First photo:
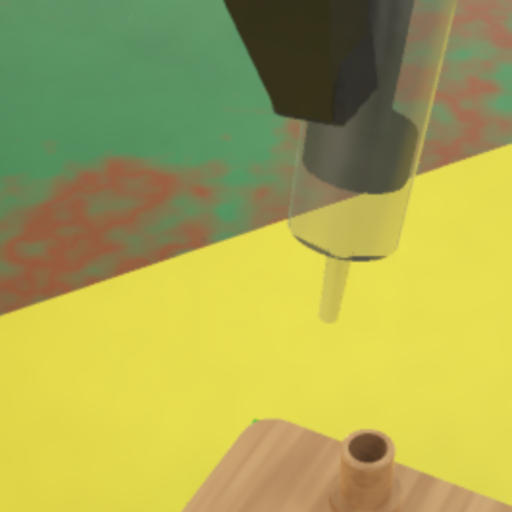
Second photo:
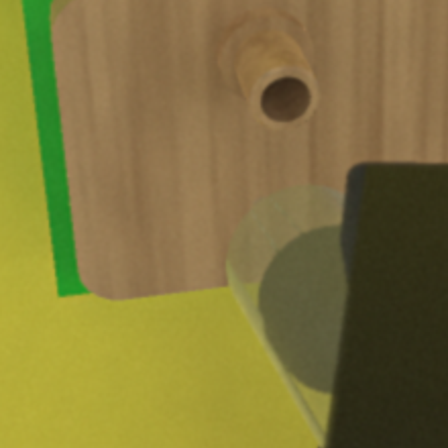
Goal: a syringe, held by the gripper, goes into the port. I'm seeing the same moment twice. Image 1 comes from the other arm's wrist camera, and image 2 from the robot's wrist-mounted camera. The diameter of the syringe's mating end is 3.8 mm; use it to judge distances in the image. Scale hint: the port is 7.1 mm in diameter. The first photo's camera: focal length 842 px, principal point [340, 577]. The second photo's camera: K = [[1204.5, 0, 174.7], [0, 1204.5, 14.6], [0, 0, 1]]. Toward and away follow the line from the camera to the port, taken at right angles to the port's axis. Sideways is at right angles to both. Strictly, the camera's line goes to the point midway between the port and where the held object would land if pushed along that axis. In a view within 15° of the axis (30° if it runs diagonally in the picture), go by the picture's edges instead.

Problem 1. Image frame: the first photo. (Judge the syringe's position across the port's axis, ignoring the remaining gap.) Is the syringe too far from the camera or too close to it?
Too far from the camera, by 3.8 mm.
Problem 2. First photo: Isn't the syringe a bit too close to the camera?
No
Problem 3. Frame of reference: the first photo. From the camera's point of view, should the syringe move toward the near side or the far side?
Toward the near side.
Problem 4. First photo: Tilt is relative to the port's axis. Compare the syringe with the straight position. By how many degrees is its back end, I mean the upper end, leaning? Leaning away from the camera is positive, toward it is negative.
+8°
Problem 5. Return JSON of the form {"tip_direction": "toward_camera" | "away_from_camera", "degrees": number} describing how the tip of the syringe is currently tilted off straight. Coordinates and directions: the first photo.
{"tip_direction": "toward_camera", "degrees": 8}
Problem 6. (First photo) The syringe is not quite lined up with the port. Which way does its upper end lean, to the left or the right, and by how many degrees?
To the right, 9°
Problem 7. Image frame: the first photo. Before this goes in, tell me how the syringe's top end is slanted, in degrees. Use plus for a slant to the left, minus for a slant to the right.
-9°
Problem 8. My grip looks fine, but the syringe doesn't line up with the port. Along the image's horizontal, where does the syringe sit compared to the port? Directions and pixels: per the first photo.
To the left of it.
